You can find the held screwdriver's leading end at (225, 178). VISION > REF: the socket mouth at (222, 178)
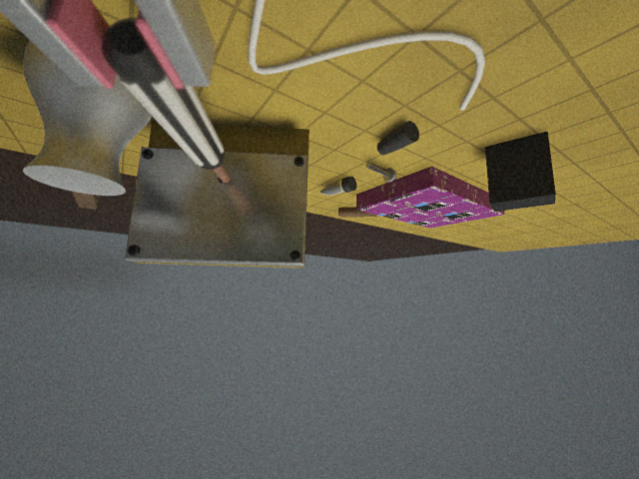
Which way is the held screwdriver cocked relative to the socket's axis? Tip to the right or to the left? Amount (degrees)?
Left, 6°

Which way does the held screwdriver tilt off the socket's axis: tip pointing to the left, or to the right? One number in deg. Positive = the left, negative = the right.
6

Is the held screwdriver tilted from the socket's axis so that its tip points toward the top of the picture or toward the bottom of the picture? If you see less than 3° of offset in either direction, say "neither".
Up

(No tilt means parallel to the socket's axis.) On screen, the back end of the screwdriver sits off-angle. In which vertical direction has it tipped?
Down

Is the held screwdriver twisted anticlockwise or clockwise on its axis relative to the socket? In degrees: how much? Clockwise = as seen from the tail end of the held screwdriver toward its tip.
Hard to tell from this view: somewhere between 6° clockwise and 23° anticlockwise. A closer look or another angle would help.
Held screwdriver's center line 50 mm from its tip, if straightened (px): (195, 134)
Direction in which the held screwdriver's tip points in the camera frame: [-0.16, 0.03, 0.99]
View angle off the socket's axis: 26°
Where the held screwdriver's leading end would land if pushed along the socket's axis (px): (227, 181)
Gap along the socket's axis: 3.7 mm
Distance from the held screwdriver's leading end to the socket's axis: 3.6 mm
